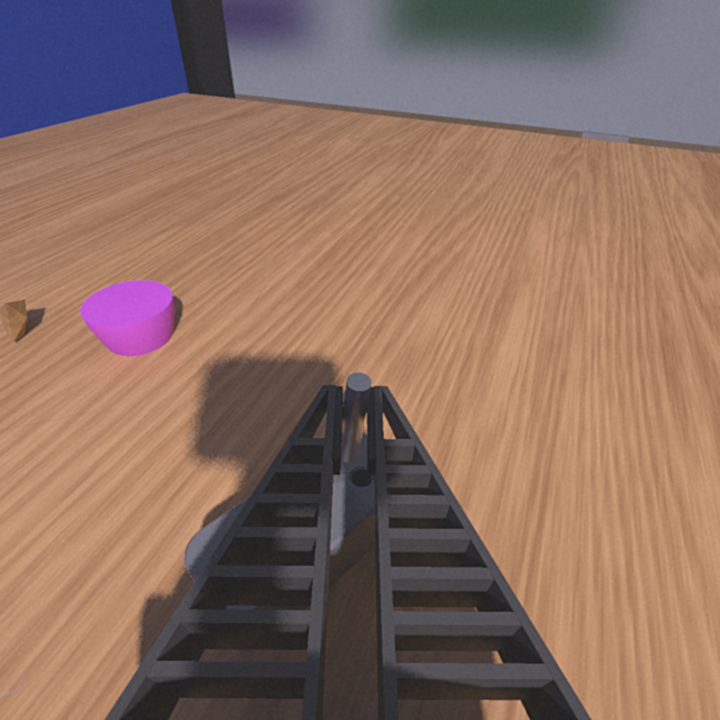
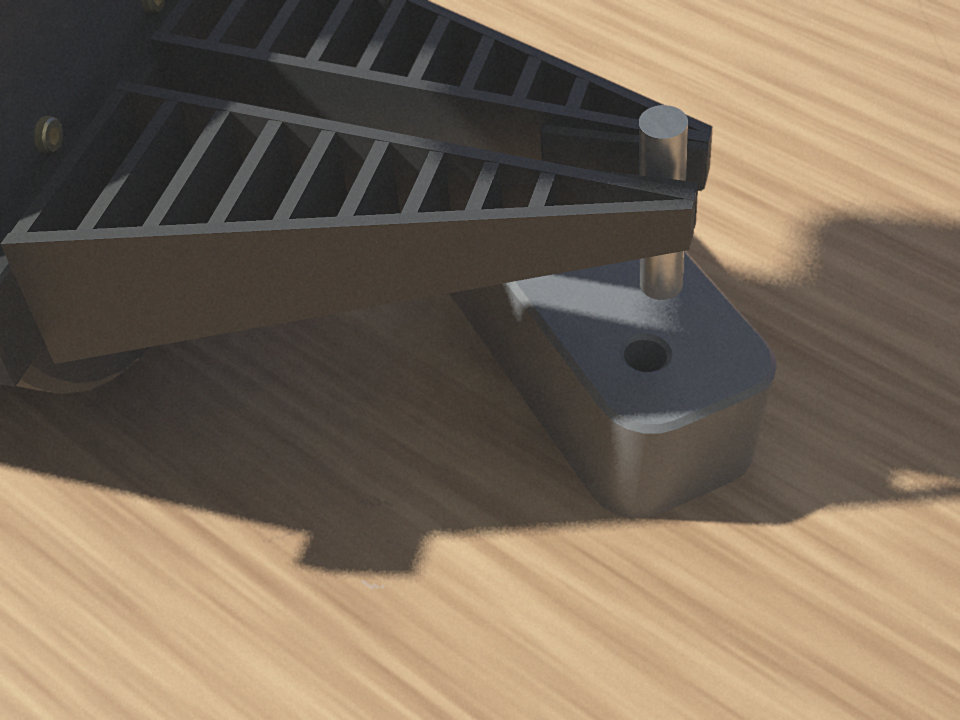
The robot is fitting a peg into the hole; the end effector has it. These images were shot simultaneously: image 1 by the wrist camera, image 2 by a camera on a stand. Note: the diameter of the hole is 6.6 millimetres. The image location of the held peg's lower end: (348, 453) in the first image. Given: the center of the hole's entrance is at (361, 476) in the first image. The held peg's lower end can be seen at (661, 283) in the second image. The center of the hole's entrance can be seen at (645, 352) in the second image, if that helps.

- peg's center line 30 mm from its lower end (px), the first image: (358, 387)
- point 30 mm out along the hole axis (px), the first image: (363, 410)
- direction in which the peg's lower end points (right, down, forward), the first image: [-0.10, 0.70, 0.70]
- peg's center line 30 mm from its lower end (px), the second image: (663, 133)
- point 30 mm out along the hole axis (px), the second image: (667, 205)
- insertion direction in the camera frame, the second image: [-0.01, 0.66, 0.75]
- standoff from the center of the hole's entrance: 10.9 mm
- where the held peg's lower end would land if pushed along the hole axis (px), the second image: (653, 333)
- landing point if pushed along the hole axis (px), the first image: (348, 475)

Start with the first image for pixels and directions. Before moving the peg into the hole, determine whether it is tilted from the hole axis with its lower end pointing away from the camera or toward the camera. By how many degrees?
away, 5°

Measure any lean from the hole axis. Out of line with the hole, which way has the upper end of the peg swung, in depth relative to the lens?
Toward the lens

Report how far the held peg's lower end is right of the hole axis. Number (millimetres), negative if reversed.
-4.2

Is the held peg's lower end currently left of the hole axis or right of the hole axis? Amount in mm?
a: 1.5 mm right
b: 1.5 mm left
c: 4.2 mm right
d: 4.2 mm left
d

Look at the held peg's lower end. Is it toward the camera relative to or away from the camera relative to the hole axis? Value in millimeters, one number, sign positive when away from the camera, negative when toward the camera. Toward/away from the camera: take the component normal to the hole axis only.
+0.4
